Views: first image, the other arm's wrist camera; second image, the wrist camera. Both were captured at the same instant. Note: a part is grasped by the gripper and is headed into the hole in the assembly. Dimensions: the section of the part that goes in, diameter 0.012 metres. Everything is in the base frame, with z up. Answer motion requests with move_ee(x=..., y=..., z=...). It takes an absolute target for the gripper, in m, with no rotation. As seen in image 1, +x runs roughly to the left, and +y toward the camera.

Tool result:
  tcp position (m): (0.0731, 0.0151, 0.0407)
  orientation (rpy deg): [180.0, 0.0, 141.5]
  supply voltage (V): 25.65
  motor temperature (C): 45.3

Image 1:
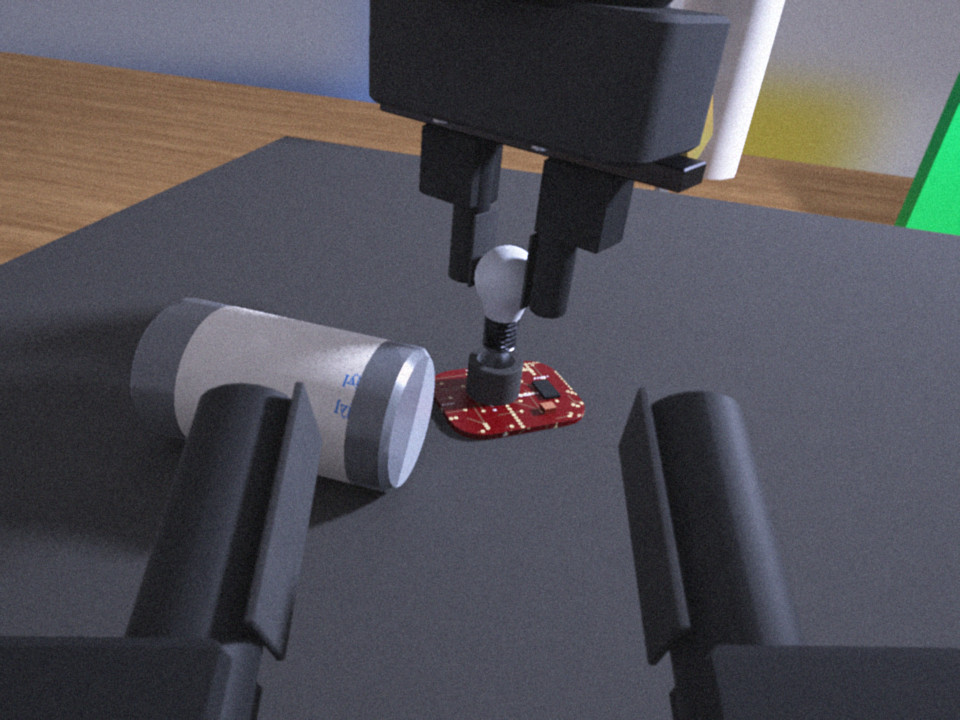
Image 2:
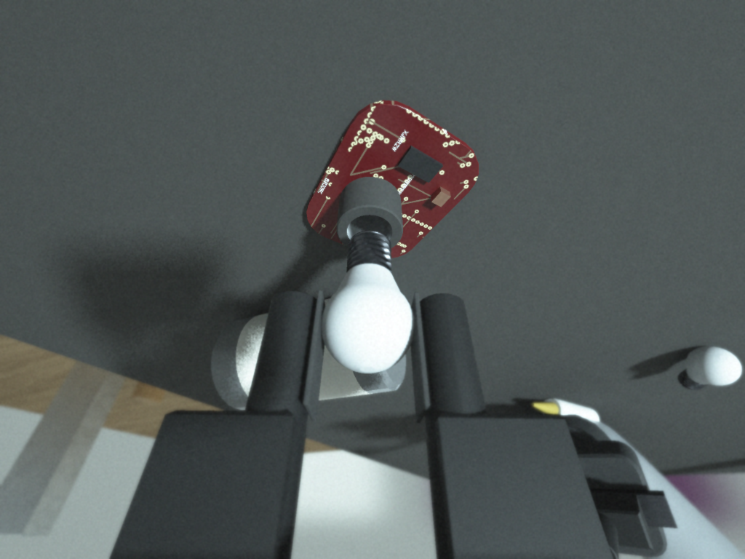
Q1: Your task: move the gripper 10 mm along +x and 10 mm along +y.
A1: move_ee(x=0.0831, y=0.0251, z=0.0407)
